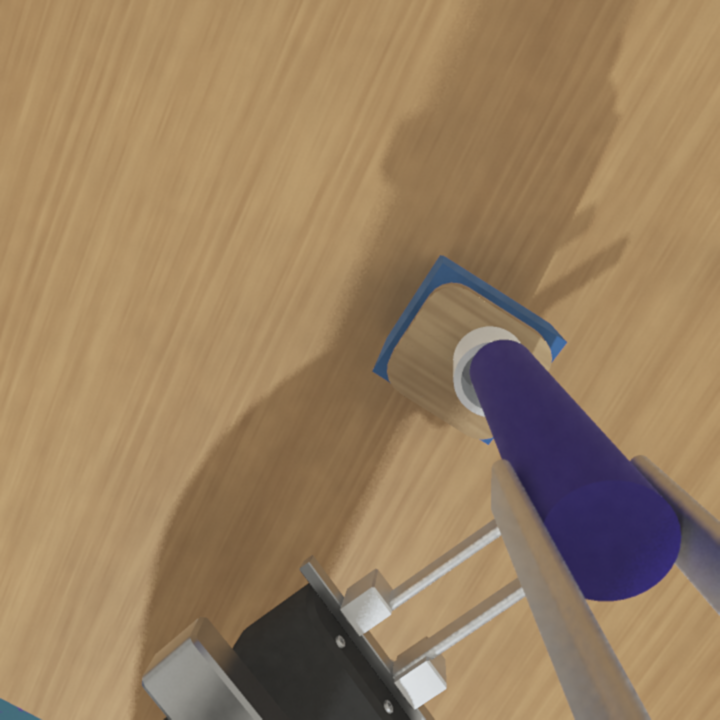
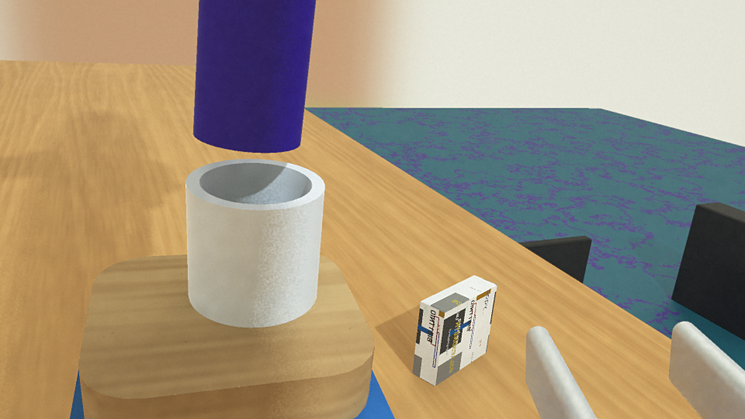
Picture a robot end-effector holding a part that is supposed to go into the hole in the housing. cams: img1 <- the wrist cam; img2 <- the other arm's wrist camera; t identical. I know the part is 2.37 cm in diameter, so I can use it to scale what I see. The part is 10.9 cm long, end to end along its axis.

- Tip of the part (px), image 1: (502, 371)
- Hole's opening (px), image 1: (493, 380)
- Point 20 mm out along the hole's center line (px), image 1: (498, 397)
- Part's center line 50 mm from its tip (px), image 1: (533, 420)
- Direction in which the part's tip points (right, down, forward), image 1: [0.08, -0.25, 0.96]
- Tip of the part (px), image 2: (247, 137)
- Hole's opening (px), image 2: (256, 182)
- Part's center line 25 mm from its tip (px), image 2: (256, 22)
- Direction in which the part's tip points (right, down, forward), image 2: [-0.15, 0.93, 0.35]
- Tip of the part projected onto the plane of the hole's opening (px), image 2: (247, 171)
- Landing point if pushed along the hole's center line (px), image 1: (500, 365)

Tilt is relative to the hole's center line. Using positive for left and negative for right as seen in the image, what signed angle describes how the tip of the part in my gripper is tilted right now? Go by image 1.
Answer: 4°

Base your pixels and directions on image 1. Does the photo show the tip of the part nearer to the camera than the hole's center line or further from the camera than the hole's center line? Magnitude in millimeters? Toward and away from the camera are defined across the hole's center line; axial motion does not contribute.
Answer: Nearer, 5.1 mm

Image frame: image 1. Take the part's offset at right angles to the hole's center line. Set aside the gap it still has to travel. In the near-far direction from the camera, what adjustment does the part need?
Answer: Move it farther from the camera.

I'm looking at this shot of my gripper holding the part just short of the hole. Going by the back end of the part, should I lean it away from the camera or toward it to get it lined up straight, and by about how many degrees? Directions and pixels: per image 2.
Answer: Toward the camera, 3°

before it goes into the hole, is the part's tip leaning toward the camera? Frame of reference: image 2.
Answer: yes
